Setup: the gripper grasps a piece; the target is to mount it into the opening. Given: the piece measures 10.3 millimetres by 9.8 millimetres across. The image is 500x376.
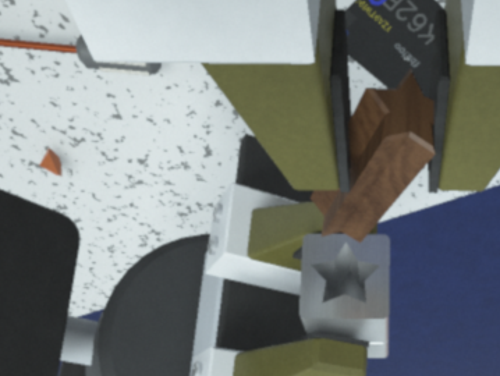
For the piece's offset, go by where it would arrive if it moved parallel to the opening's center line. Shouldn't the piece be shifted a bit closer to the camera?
Yes
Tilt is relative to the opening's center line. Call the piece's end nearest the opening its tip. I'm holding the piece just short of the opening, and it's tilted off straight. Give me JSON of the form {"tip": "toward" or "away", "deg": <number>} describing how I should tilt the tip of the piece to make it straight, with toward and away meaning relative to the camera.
{"tip": "toward", "deg": 10.5}
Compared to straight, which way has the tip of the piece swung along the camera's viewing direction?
Away from the camera
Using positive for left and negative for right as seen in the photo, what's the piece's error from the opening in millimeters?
-0.8 mm
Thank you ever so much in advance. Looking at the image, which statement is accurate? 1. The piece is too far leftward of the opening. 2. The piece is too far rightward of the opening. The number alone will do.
2
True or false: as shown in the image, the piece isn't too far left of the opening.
True
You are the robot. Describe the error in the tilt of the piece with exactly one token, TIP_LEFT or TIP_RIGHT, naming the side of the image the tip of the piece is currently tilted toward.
TIP_LEFT
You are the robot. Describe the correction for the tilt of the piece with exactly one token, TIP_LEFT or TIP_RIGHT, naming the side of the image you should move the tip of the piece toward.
TIP_RIGHT
